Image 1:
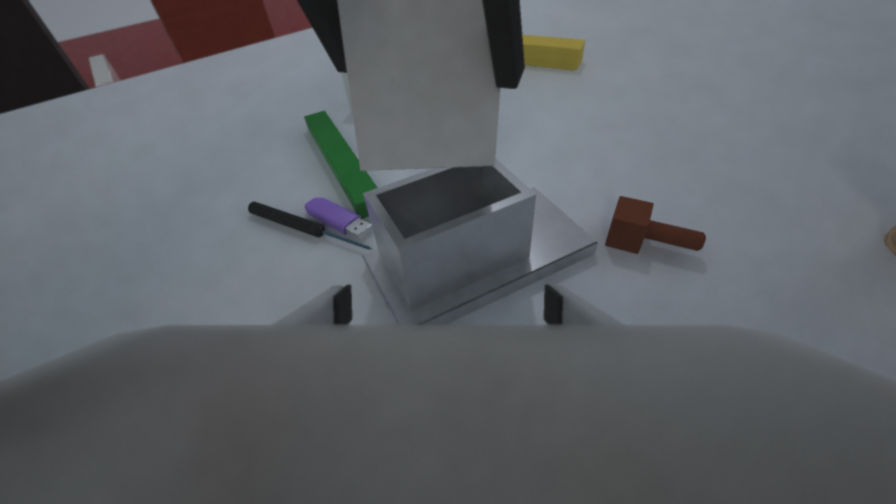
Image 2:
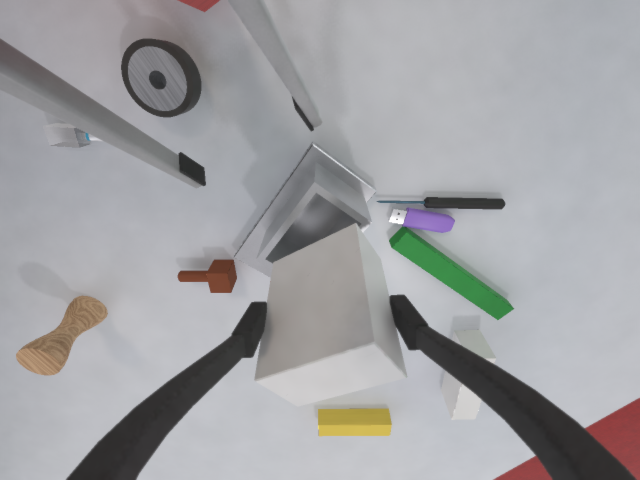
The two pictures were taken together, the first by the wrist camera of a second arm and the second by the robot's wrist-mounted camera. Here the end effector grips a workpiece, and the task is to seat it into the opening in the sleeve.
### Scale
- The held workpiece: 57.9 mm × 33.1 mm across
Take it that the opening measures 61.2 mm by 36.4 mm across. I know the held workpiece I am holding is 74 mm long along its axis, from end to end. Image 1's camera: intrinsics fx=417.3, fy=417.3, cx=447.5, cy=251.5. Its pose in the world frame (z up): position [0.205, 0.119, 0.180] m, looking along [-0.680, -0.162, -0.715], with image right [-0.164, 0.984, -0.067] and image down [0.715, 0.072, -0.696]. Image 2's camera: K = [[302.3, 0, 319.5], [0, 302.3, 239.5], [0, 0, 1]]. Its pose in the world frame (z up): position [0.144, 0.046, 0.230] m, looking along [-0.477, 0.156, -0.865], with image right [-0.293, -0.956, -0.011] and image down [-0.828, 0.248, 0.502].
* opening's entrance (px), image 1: (447, 193)
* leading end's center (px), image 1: (426, 153)
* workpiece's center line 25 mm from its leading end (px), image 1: (424, 98)
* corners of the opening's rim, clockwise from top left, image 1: (375, 195), (482, 156), (521, 192), (404, 239)
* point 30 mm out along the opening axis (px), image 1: (442, 138)
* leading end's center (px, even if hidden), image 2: (326, 260)
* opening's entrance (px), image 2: (311, 242)
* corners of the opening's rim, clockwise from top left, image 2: (316, 192), (361, 223), (307, 283), (265, 259)
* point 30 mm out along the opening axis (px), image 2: (309, 268)
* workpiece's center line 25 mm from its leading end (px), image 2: (327, 291)
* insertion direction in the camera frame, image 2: [0.01, -0.50, 0.86]
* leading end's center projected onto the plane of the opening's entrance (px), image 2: (326, 244)
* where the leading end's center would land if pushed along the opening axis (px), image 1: (430, 187)

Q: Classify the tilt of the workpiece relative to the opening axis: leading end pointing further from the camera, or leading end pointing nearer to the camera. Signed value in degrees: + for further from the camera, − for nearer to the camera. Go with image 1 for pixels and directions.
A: -9

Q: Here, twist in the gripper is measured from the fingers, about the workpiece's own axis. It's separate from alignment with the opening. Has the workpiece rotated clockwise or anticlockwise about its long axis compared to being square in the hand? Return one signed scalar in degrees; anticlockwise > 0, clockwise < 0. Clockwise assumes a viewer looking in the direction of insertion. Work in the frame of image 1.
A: 29

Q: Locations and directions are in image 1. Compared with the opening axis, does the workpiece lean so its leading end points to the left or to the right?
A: left

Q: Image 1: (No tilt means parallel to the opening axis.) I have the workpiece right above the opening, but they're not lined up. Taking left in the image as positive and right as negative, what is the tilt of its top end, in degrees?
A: -5°

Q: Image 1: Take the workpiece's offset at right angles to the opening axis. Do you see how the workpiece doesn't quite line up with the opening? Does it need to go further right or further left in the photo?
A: It needs to go further right.

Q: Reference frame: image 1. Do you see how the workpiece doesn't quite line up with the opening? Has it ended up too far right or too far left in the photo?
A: It's ended up too far left.

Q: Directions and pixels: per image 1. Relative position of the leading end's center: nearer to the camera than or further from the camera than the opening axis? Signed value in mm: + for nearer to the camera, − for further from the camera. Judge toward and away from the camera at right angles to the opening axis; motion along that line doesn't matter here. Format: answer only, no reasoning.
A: -6.4

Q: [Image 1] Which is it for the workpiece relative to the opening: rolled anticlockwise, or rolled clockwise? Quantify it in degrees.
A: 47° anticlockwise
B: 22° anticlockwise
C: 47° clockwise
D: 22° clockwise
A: D

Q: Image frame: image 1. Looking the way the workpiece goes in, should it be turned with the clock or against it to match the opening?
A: Against it
